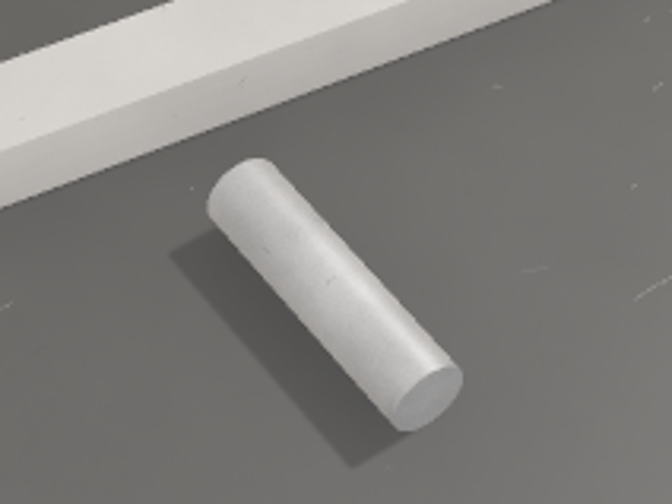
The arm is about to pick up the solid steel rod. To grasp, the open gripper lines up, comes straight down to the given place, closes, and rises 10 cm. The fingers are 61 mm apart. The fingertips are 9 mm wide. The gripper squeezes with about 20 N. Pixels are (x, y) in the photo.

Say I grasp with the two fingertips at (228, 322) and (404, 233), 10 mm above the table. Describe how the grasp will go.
It's held firmly, and lifts cleanly.
